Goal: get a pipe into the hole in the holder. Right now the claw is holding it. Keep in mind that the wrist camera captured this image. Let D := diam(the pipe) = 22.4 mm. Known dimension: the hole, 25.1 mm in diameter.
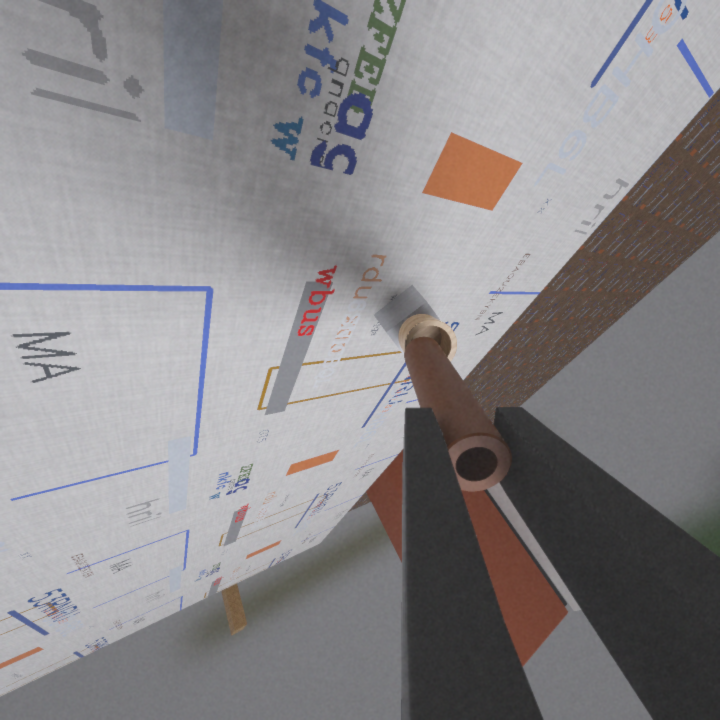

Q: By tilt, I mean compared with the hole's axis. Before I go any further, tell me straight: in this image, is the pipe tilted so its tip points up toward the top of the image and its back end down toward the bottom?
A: Yes

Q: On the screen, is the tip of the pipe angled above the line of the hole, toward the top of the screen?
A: Yes

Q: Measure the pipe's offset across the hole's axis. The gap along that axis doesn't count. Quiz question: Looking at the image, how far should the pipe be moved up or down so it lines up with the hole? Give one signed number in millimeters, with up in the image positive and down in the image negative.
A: +4.6 mm

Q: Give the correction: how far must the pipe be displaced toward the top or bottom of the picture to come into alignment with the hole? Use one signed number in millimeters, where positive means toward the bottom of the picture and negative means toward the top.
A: -4.6 mm
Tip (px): [422, 354]
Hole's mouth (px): [430, 346]
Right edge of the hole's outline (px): [451, 346]
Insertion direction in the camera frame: [0.01, -0.23, 0.97]
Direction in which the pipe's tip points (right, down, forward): [0.01, -0.35, 0.94]
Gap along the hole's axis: 3.0 mm
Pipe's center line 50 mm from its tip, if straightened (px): [441, 378]
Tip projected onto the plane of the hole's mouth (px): [421, 353]
